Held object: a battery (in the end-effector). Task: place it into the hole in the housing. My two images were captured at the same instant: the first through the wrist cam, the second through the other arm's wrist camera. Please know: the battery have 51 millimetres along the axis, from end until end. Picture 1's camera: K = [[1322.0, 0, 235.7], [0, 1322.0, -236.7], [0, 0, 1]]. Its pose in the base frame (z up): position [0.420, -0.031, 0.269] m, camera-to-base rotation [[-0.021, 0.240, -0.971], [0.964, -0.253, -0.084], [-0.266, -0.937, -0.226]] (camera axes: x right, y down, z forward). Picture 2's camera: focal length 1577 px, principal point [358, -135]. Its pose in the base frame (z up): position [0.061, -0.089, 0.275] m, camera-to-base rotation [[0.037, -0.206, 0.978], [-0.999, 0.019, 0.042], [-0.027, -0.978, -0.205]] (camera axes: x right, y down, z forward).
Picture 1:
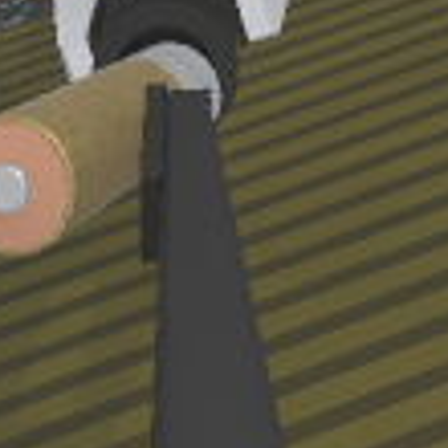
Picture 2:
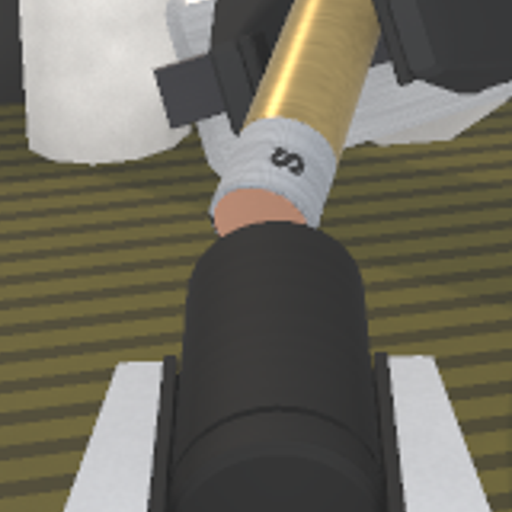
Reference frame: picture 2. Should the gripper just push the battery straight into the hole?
Not yet. Tilt the battery's rear end 15 degrees left and 13 degrees away from the camera, pivoting on its leading end. Move the battery 1.9 mm right and 1.4 mm away from the camera. Then push it straight in.
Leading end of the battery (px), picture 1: [172, 94]
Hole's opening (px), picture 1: [165, 75]
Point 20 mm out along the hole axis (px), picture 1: [161, 124]
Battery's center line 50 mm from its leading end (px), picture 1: [9, 186]
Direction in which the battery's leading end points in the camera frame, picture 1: [0.29, 0.05, 0.96]
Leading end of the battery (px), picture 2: [260, 225]
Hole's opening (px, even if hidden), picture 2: [275, 295]
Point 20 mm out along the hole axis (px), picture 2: [275, 208]
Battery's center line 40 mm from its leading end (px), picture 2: [329, 38]
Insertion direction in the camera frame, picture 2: [0.05, 0.33, -0.94]
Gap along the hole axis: 13.7 mm
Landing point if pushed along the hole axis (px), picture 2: [260, 286]
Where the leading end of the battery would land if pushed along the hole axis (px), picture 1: [174, 63]
